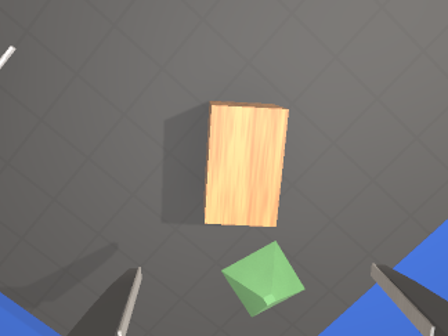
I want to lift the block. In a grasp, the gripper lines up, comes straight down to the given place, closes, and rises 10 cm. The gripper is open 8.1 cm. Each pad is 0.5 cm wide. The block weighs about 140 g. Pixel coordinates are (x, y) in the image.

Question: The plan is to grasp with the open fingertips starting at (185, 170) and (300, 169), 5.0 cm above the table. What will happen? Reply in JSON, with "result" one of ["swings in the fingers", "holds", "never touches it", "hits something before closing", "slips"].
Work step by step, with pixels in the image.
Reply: Way in: clear.
The fingers overlap it by 0.6 cm from their tips.
Width at the pads: 5.1 cm
Once gripped, the pads press on it head-on.
Weight: about 140 g
Center of mass: (240, 160), 0.3 cm horizontally from the middle of where it's gripped
The pads can hold that.
Answer: {"result": "holds"}
